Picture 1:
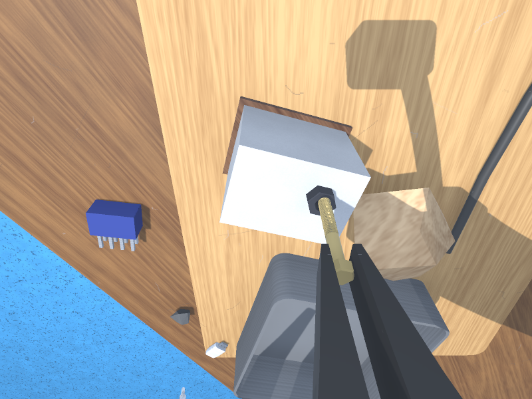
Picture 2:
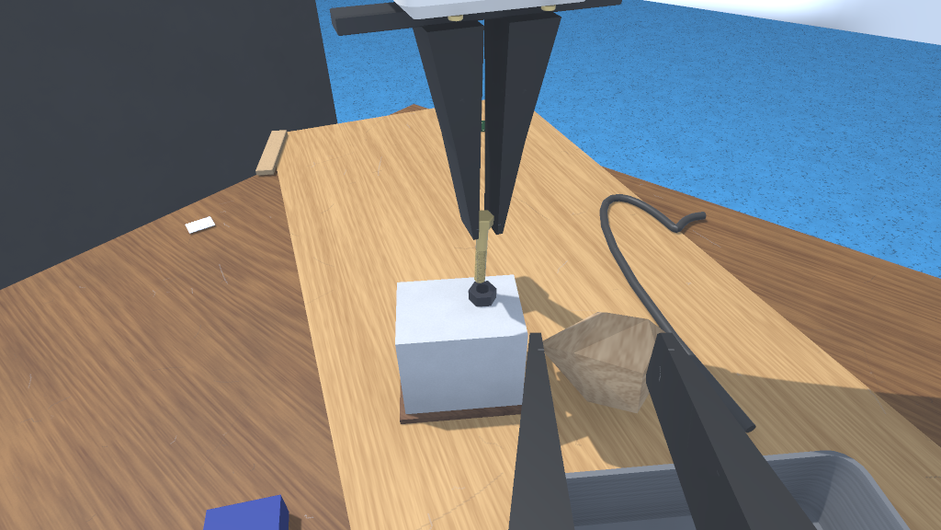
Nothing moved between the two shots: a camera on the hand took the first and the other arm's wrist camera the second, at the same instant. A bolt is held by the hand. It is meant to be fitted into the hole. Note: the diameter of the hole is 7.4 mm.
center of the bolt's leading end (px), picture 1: (324, 201)
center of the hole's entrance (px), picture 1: (322, 205)
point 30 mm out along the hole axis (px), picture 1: (333, 246)
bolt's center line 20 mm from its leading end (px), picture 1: (331, 231)
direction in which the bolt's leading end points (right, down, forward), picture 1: [0.00, -0.65, 0.76]
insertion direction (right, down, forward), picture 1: [0.00, -0.56, 0.83]
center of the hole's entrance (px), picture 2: (482, 288)
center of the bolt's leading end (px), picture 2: (479, 279)
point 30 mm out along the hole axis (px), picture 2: (482, 243)
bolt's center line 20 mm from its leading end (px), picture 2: (481, 252)
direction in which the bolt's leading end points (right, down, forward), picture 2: [-0.02, 0.71, 0.70]
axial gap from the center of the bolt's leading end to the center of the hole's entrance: 3.2 mm
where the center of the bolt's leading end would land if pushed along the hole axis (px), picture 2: (479, 283)
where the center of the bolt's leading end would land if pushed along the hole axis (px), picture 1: (323, 198)

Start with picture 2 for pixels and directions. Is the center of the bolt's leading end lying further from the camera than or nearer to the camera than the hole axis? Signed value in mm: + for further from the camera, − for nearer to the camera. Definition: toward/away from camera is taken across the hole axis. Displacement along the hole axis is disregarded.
+3.9

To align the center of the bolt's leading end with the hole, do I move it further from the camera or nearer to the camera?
nearer

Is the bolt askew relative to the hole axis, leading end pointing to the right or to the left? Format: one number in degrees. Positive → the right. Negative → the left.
-2

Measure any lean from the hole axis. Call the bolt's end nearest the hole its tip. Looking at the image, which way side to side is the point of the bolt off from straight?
Left

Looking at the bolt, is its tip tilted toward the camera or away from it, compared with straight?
away

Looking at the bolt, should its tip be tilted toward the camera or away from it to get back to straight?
toward

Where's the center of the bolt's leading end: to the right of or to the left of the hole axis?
left

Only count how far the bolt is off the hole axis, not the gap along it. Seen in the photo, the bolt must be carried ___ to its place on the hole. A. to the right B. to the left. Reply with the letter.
A

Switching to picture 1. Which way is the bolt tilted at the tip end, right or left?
Right

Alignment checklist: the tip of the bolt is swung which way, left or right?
right
